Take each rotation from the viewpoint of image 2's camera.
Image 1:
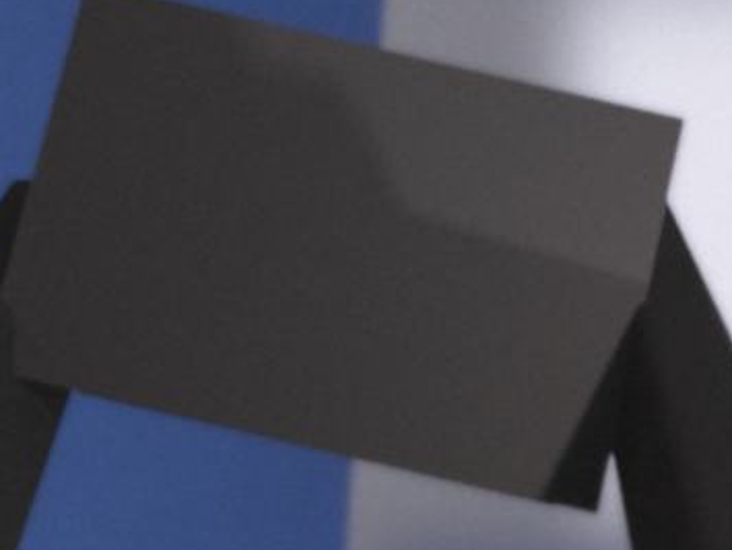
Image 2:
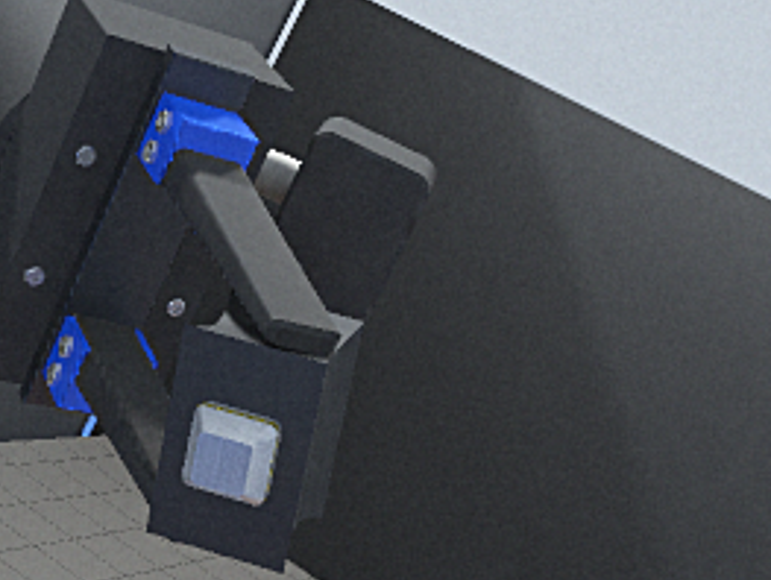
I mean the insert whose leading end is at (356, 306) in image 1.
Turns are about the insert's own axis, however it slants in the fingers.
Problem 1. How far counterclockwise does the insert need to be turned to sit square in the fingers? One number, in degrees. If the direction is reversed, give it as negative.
-13.4
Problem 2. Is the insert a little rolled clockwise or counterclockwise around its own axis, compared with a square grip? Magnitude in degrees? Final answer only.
counterclockwise, 13.4°
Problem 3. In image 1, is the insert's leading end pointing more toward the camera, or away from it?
away
